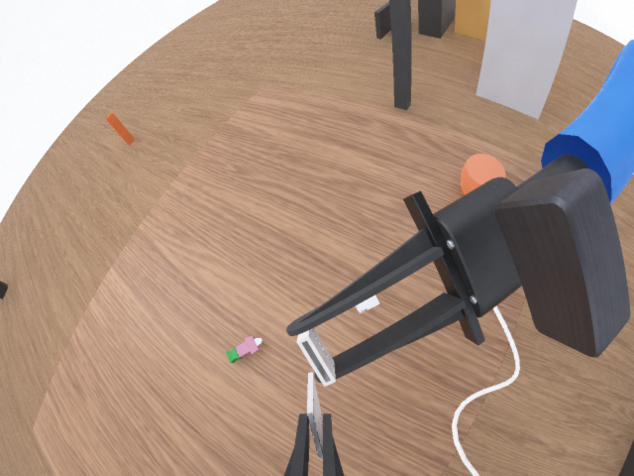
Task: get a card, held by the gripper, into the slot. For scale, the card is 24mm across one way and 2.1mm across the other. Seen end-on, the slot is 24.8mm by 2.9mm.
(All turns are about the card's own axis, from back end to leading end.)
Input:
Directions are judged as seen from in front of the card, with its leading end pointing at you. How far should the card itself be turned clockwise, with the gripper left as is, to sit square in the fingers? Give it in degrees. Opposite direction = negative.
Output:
-9.2

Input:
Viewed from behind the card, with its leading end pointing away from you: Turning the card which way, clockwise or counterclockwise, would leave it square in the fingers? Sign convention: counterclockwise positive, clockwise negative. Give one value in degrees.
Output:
-9.2

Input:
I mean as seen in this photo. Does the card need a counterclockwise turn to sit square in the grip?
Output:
no

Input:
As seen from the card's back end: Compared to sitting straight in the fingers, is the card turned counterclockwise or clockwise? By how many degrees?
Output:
counterclockwise, 9.2°
